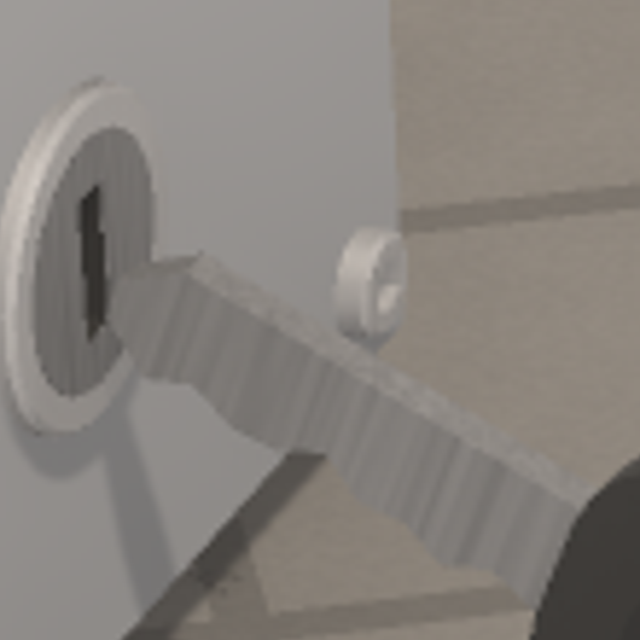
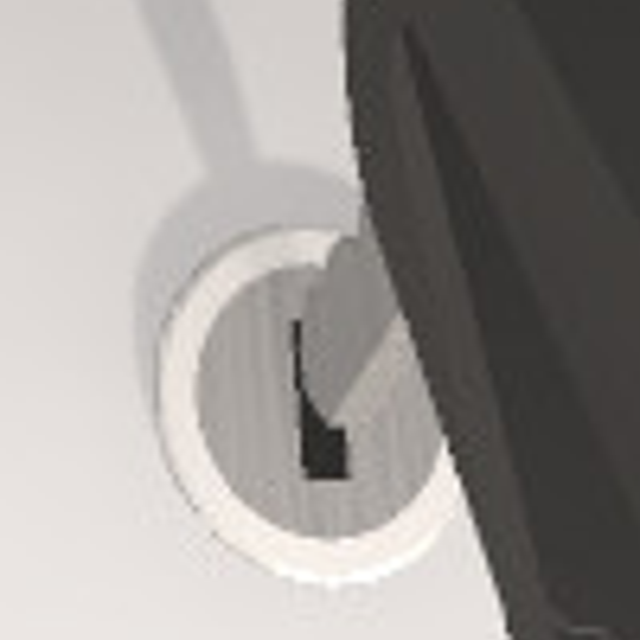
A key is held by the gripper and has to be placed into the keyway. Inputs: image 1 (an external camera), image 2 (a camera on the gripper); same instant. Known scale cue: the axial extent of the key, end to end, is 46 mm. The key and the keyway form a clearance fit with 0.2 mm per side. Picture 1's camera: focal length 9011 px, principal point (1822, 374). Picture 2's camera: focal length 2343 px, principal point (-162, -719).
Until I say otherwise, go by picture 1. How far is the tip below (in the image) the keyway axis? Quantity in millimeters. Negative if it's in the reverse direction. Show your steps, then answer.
Tip at (122, 289), keyway at (93, 262)
Gap along the axis ≈ 1.5 mm
Pushed straight in, it lands at (95, 284)
Its miss has a component of 22.2 px down in the image
Scale that way ≈ 20.27 px/mm
Offset = 22.2 / 20.27 = 1.1 mm
Final answer: 1.1
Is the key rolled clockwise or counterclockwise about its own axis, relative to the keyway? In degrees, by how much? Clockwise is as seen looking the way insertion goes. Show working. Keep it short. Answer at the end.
Across its tip, its midline runs from (115, 306) to (128, 272)
Matched to the keyway, that would run from (115, 306) to (128, 272)
So it's rolled about 0°
Final answer: 0 degrees
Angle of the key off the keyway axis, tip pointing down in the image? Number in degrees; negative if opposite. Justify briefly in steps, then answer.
Tip at (122, 289)
20 mm back along its center line: (464, 494)
If it were straight, that would be at (497, 357)
The difference has a component of 141.4 px down in the image
At about 20.41 px/mm, that's 141.4 / 20.41 = 6.9 mm
Its tail end leans asin(6.9 / 20) = 20° that way, so its tip points up in the image
Final answer: -20
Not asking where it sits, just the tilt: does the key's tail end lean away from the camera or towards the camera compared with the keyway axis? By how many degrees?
Away, 8 degrees
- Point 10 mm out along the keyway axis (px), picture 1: (279, 295)
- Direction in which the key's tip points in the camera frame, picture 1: [-0.86, -0.51, 0.09]
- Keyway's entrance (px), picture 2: (319, 398)
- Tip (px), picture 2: (322, 372)
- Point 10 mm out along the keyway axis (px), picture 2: (361, 404)
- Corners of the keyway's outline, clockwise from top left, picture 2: (289, 319), (335, 318), (350, 480), (303, 481)
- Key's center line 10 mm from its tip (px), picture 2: (367, 297)
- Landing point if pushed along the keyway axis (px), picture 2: (316, 372)
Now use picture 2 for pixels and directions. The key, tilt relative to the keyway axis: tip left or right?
Left
